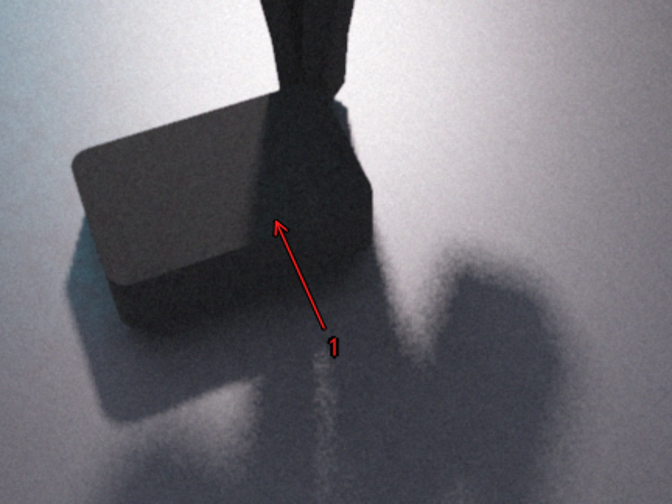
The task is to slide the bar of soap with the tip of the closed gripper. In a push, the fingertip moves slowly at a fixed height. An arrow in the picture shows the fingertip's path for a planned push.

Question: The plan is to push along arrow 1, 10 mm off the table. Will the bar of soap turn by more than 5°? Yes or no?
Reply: Yes
